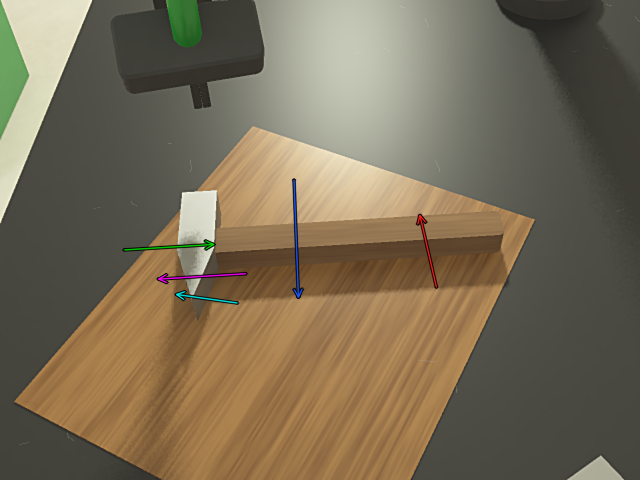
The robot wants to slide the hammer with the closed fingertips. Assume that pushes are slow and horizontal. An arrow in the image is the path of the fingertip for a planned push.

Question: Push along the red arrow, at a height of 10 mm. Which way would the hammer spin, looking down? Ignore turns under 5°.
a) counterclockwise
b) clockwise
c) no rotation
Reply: a
